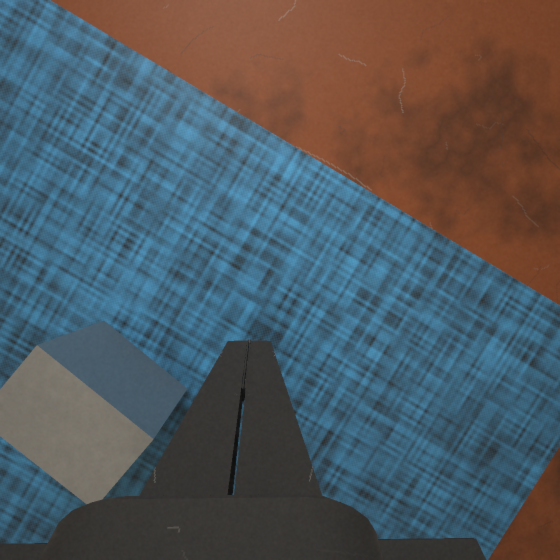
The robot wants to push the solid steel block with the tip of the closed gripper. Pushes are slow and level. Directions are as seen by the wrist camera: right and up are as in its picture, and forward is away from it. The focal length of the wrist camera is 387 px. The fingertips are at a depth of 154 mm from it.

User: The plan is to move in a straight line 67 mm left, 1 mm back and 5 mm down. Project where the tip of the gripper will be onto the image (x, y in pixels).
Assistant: (80, 357)

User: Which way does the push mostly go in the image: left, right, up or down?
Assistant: left

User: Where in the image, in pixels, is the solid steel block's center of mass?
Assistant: (99, 400)

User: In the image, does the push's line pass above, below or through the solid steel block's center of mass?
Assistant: Above it

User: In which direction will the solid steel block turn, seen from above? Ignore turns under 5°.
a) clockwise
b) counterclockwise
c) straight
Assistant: b

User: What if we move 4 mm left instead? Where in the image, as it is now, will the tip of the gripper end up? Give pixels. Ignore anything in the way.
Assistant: (239, 345)

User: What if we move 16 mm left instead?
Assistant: (208, 345)

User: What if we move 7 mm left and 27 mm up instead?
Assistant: (231, 276)

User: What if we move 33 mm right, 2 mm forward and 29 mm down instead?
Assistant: (332, 415)
